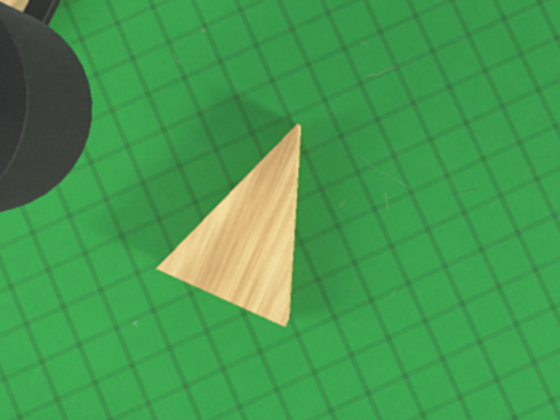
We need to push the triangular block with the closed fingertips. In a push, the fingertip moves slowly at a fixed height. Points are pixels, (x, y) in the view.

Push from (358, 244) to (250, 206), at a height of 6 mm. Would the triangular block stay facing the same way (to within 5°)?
No
